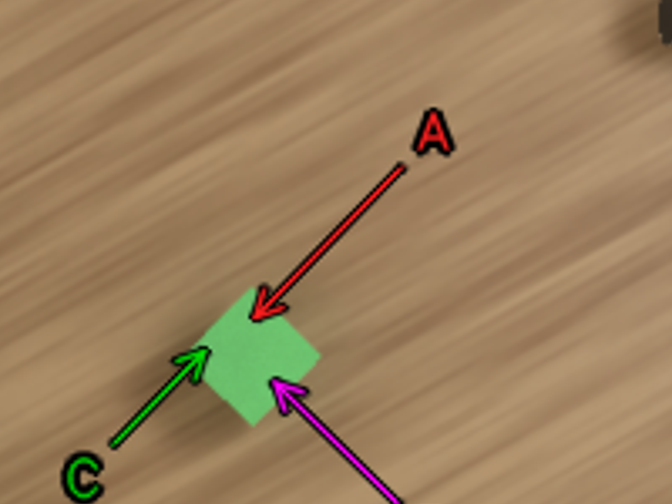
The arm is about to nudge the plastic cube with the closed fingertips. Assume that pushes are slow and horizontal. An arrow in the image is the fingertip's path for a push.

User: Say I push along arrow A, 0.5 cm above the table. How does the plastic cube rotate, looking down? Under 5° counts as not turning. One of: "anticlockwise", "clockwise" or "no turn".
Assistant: anticlockwise
